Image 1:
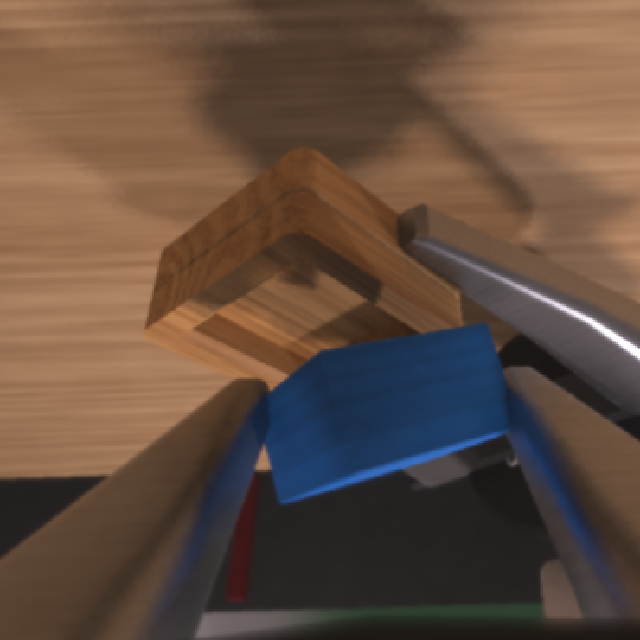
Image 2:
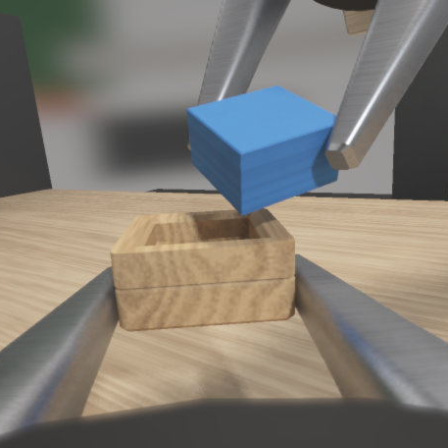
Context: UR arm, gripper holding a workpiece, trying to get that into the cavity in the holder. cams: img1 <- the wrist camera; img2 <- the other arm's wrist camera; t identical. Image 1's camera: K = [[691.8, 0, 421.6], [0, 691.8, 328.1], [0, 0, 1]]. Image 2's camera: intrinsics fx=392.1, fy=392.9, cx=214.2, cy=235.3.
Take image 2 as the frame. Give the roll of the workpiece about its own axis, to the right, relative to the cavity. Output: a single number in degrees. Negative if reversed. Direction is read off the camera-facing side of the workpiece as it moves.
23
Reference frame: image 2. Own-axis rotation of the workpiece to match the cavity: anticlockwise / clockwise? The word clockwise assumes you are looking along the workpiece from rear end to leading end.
clockwise
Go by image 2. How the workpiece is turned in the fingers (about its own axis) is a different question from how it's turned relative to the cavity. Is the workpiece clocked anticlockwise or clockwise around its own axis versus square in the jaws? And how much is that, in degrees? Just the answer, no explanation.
28° clockwise
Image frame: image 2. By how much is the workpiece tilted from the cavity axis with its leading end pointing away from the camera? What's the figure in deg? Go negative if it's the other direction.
26
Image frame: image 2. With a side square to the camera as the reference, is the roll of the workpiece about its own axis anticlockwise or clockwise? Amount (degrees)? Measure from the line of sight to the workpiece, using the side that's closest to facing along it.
33° anticlockwise
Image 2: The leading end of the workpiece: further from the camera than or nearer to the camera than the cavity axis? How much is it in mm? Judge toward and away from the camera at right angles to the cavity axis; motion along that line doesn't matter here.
4.0 mm further
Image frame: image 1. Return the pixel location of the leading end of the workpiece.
[366, 363]
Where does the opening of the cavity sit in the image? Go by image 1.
[306, 338]
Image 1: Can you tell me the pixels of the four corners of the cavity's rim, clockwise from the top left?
[190, 336], [300, 266], [419, 340], [311, 392]
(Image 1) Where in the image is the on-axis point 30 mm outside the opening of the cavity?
[299, 464]
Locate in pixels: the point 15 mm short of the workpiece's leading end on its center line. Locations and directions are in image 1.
[388, 438]
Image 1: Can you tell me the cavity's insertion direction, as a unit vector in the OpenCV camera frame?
[-0.04, -0.83, 0.56]
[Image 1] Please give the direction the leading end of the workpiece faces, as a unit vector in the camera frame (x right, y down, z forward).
[-0.29, -0.93, 0.20]
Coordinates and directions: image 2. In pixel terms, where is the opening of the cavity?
[202, 226]
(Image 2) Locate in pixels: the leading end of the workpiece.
[261, 173]
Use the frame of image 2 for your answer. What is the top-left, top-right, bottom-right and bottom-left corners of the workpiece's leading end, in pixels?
[194, 165], [275, 140], [334, 181], [242, 215]
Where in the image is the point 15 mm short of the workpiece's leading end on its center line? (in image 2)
[261, 131]
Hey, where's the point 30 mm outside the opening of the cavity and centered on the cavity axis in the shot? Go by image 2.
[195, 134]
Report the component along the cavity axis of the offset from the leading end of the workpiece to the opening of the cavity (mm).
16.3
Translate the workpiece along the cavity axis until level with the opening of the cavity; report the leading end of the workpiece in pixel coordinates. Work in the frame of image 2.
[262, 220]
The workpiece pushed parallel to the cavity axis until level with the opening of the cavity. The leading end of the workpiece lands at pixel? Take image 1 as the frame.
[366, 295]
